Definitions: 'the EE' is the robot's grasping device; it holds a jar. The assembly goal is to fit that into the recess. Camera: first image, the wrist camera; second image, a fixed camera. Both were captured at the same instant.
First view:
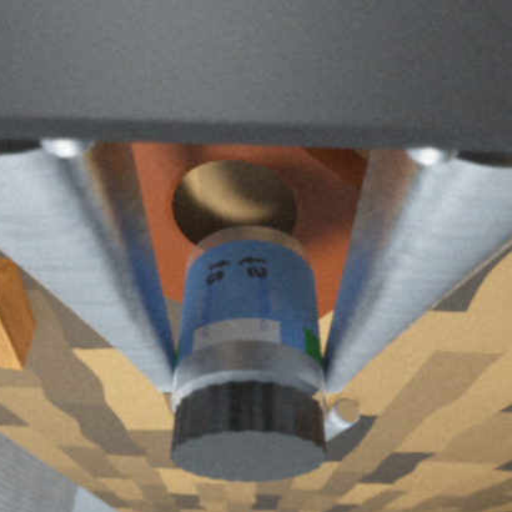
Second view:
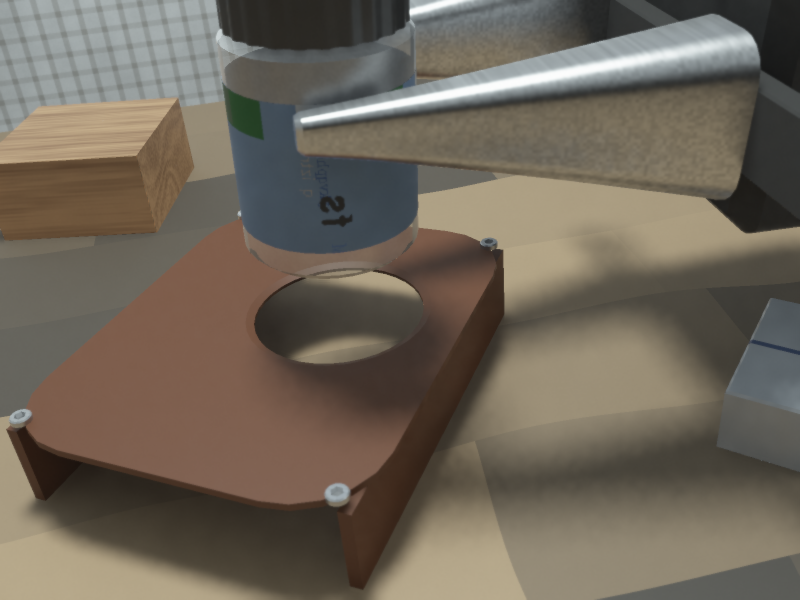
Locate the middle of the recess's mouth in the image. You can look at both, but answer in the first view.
(234, 217)

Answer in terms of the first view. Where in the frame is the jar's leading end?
(250, 271)

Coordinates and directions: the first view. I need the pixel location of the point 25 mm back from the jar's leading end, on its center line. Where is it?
(250, 336)

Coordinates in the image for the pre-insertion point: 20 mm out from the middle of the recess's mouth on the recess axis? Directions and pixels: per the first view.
(231, 262)

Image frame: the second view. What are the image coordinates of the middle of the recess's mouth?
(338, 308)

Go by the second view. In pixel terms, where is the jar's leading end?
(332, 237)

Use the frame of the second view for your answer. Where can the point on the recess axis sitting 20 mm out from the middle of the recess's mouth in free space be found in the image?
(328, 240)

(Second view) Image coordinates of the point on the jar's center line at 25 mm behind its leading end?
(324, 136)

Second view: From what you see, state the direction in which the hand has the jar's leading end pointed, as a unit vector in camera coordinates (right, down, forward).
[0.02, 0.83, 0.56]

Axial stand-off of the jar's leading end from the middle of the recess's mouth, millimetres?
24 mm

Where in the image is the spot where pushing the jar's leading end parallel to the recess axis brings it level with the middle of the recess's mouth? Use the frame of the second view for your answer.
(344, 321)

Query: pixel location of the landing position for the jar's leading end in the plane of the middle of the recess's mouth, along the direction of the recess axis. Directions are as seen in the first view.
(253, 217)

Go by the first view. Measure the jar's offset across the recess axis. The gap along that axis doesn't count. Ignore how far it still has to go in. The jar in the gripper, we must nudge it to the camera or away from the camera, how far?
Away from the camera, 1 mm.

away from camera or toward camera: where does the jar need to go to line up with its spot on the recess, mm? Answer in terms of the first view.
away from camera, 1 mm

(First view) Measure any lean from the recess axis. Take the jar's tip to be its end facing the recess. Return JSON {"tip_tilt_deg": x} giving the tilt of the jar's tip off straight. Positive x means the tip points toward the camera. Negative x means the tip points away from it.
{"tip_tilt_deg": -3}
